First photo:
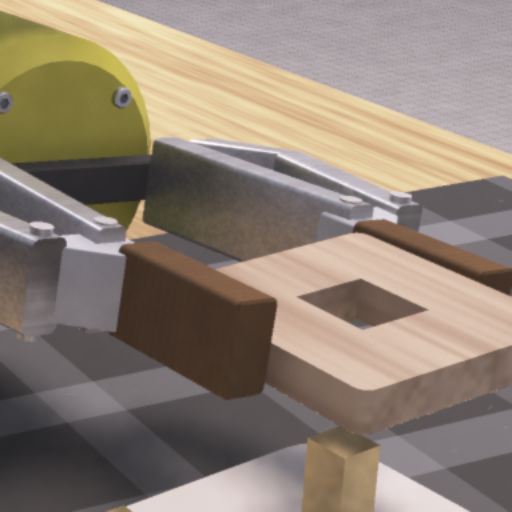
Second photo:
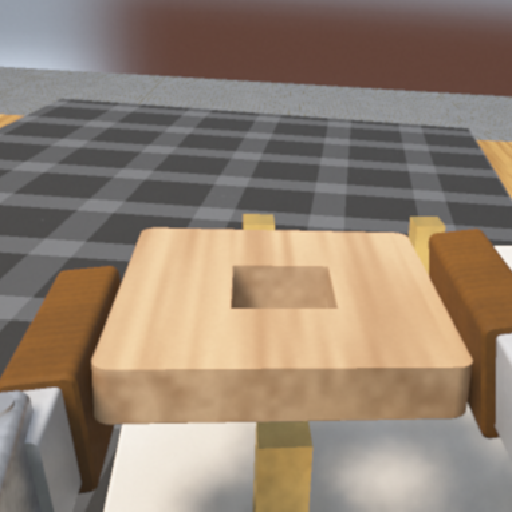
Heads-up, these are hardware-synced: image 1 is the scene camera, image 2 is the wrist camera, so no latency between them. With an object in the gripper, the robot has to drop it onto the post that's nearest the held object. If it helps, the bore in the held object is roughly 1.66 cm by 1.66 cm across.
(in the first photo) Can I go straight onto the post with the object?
Yes. It's lined up and straight, so guide it straight on.
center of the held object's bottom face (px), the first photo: (357, 344)
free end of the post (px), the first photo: (343, 441)
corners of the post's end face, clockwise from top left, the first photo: (307, 437), (342, 424), (380, 445), (345, 458)
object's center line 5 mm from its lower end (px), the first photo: (360, 320)
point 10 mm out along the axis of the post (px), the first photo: (348, 393)
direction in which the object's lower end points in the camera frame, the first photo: [0.01, 0.95, 0.32]
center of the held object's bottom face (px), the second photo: (280, 331)
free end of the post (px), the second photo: (283, 431)
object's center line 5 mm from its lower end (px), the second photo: (282, 304)
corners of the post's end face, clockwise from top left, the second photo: (256, 416), (307, 414), (312, 446), (258, 449)
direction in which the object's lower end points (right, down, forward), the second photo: [-0.07, 0.95, 0.30]
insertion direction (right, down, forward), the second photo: [-0.07, 0.95, 0.30]
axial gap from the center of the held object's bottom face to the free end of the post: 20 mm
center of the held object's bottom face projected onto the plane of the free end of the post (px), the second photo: (275, 431)
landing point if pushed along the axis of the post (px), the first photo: (348, 439)
